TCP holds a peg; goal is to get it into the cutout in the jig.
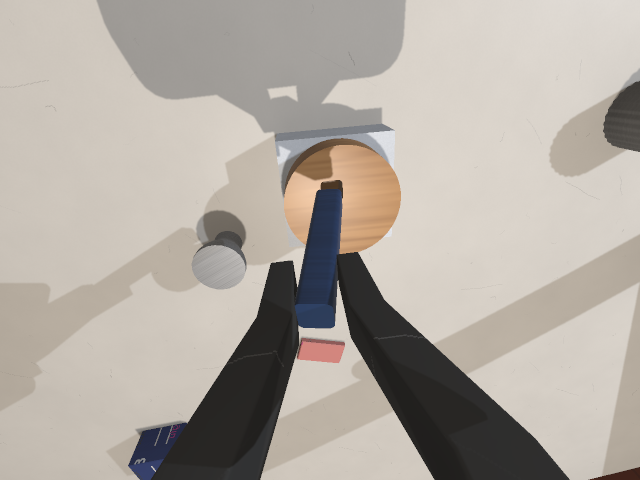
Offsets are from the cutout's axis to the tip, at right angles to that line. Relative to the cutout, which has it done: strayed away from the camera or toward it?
toward
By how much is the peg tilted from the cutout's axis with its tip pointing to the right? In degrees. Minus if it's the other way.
13
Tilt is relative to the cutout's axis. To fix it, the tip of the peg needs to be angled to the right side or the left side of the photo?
It needs to be angled to the left side.
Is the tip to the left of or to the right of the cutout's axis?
left
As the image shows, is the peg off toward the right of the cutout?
No
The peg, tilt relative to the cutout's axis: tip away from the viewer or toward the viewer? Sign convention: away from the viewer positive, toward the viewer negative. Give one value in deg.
-8
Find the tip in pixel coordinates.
(329, 200)
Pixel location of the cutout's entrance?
(331, 191)
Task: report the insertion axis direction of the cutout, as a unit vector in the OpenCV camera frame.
[-0.07, -0.44, 0.90]
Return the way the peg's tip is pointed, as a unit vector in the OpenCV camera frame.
[0.10, -0.61, 0.79]
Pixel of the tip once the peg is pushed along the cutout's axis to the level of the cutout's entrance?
(324, 183)
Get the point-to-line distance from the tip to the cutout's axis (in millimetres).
5.5
